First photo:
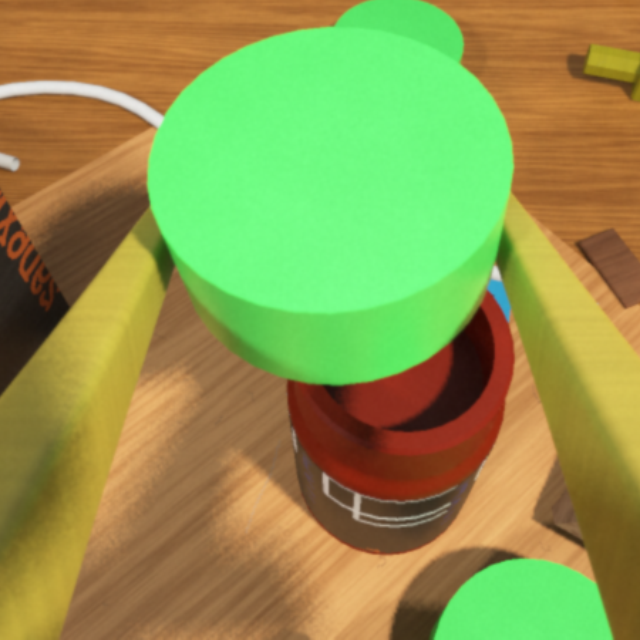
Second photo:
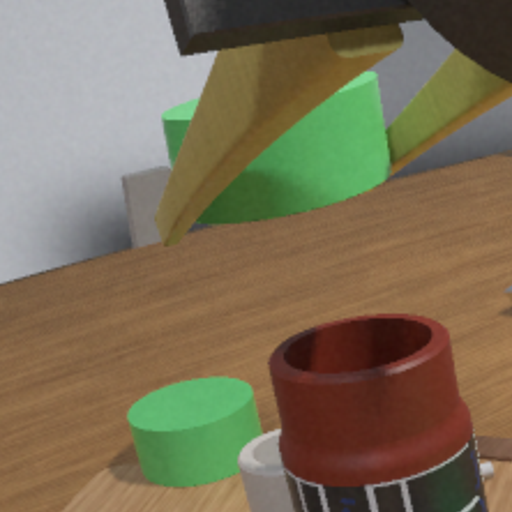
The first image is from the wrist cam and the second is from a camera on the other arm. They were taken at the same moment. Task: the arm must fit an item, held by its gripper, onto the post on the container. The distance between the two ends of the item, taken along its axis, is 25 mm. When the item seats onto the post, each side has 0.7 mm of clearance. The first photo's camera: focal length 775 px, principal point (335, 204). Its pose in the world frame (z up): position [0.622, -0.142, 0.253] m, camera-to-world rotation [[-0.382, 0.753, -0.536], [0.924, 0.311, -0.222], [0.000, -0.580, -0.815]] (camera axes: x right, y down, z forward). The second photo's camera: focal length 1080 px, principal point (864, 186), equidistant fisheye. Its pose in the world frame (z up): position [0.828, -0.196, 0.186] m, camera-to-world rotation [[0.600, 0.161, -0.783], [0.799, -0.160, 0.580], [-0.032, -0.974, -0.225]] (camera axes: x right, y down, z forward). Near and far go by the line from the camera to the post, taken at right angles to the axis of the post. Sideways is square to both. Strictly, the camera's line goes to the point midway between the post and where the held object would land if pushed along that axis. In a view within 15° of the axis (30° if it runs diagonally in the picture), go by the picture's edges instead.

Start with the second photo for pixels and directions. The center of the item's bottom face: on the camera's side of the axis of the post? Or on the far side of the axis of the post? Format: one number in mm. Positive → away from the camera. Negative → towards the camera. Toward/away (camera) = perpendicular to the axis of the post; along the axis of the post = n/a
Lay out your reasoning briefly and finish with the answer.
The second photo: leading end at (285, 190), post at (357, 343)
The first photo: leading end at (337, 237), post at (402, 341)
Let g be the gap along the axis, d the offset away from the second photo's camera, and s the offset to the right in the second photo
s ≈ -12.6 mm
In the second photo it looks 40.6 mm out along the axis: 0.95 g + 0.32 d + 0.01 s = 40.6
In the first photo it looks 16.2 mm out along the axis: 0.44 g + 0.86 d - 0.28 s = 16.2
Solving: g = 45.8 mm, d = -8.7 mm
Answer: -8.7
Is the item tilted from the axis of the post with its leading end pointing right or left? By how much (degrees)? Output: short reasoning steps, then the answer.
Leading end at (285, 190)
10 mm back along its center line: (278, 151)
If it were straight, that would be at (280, 151)
The difference has a component of 1.9 px left
At about 3.85 px/mm, that's 1.9 / 3.85 = 0.5 mm
Its top leans asin(0.5 / 10) = 3° that way, so its leading end points right
Answer: 3 deg right
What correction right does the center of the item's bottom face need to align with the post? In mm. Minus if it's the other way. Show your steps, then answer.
Leading end at (285, 190), post at (357, 343)
Gap along the axis ≈ 45.7 mm
Pushed straight on, it lands at (314, 362)
Its miss has a component of 45.8 px left
Scale that way ≈ 3.63 px/mm
Offset = 45.8 / 3.63 = 12.6 mm
Answer: +12.6
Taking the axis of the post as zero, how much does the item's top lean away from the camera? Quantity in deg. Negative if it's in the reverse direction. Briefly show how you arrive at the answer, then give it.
If it were straight, the item would be seen about 80° from end-on
It's seen about 78° from end-on
Its top leans 80 - 78 = 2° towards the camera, so its leading end points away from the camera
Answer: -2
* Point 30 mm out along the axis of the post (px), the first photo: (413, 275)
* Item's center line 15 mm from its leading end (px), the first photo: (332, 188)
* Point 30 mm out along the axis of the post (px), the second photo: (340, 236)
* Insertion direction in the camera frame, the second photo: [0.03, 0.97, 0.22]
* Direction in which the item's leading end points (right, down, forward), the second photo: [0.06, 0.96, 0.27]
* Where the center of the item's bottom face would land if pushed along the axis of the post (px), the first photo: (336, 346)
